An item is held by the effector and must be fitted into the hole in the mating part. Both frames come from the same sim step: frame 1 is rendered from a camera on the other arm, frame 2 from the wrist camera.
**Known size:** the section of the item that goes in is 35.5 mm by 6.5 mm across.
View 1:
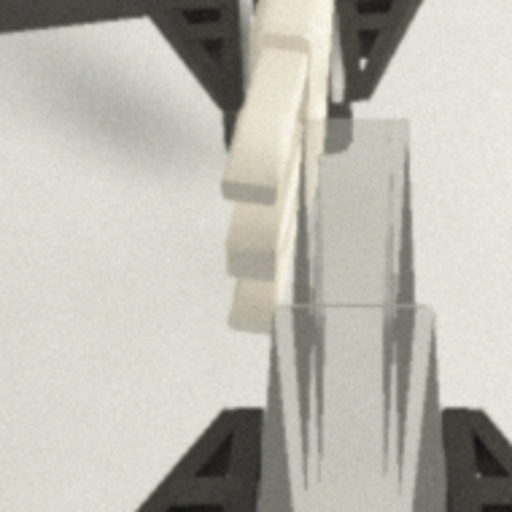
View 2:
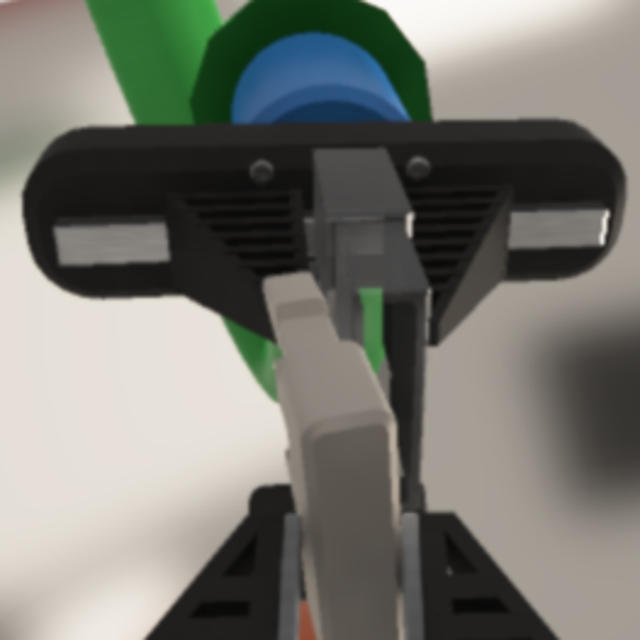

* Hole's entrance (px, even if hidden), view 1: (354, 235)
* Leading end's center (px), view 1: (250, 265)
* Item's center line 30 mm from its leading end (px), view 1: (289, 105)
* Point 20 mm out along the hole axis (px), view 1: (355, 120)
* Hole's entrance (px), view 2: (388, 410)
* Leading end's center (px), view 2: (297, 375)
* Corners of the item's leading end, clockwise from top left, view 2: (262, 278), (311, 271), (328, 459), (286, 467)
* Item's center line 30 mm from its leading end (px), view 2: (342, 514)
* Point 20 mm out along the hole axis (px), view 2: (409, 498)
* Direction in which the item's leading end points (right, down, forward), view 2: [-0.27, -0.48, 0.83]
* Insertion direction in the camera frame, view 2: [-0.15, -0.49, 0.86]
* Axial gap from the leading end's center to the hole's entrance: 1.7 mm
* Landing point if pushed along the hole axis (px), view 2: (297, 368)
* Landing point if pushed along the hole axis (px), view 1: (249, 276)

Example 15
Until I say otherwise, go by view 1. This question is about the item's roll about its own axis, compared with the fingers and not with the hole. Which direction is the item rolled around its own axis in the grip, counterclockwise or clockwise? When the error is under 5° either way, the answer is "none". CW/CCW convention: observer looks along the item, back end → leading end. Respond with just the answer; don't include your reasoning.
none

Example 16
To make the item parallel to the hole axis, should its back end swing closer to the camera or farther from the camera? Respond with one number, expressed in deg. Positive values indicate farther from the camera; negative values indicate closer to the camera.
1

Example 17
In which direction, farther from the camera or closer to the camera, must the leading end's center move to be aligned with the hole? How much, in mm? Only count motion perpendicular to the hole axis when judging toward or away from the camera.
Closer, 9.3 mm

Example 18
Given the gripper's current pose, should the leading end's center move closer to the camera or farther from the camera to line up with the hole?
Closer

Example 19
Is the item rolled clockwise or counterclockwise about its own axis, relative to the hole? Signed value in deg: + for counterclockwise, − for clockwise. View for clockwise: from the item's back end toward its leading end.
4

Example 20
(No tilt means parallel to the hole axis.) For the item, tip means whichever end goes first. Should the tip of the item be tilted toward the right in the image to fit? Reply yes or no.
yes

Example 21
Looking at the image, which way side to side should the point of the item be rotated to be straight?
Right

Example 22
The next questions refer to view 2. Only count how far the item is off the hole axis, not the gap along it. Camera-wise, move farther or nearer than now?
Farther

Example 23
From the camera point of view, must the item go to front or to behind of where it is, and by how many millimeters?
To behind, 10.2 mm

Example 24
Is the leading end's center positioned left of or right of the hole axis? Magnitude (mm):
Left, 12.1 mm

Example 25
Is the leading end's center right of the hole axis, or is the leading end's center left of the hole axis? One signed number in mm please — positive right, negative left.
-12.1
